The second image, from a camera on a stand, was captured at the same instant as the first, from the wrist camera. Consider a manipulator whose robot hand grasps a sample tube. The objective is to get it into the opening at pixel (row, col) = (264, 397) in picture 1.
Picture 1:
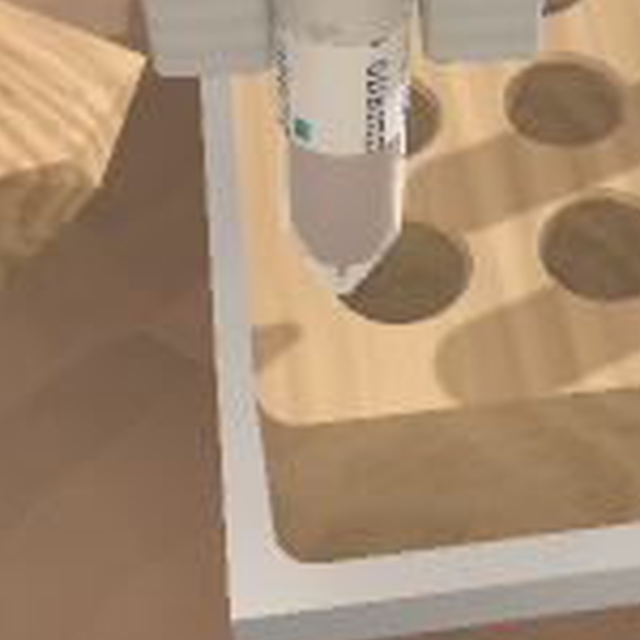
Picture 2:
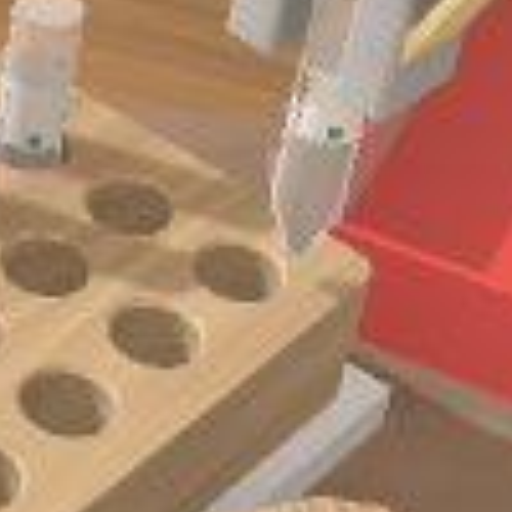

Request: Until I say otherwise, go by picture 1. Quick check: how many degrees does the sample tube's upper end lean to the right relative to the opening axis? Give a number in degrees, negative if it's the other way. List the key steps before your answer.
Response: Tip at [340, 283]
30 mm back along its center line: [341, 79]
If it were straight, that would be at [328, 71]
The difference has a component of 13.2 px to the right
At about 11.35 px/mm, that's 13.2 / 11.35 = 1.2 mm
Its upper end leans asin(1.2 / 30) = 2° that way, so its tip points to the left
Answer: 2
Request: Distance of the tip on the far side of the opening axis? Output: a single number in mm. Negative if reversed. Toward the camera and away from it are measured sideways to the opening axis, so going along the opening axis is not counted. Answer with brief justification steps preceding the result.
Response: Picture 1: tip at [340, 283], opening at [397, 264]
Picture 2: tip at [294, 254], opening at [239, 269]
Let g be the gap along the axis, d the offset away from picture 1's camera, and s the offset to the right in picture 1
s ≈ -6.0 mm
In picture 1 it looks -1.8 mm out along the axis: 0.63 g + 0.77 d + 0.02 s = -1.8
In picture 2 it looks 4.6 mm out along the axis: 0.77 g - 0.54 d + 0.34 s = 4.6
Solving: g = 4.5 mm, d = -5.9 mm
Answer: -5.9
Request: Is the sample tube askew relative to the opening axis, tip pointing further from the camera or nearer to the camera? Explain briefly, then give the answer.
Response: If it were straight, the sample tube would be seen about 39° from end-on
It's seen about 37° from end-on
Its upper end leans 39 - 37 = 2° nearer to the camera, so its tip points further from the camera
Answer: further
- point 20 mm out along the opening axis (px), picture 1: [395, 135]
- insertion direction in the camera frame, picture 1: [-0.03, 0.68, 0.73]
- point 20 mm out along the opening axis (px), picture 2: [261, 176]
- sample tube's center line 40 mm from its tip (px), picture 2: [341, 52]
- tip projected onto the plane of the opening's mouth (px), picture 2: [289, 274]
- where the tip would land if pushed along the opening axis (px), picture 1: [342, 310]
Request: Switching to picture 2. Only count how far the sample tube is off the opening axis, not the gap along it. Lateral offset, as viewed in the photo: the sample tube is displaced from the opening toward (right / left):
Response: Right
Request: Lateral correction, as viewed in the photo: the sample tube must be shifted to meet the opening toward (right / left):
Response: Left
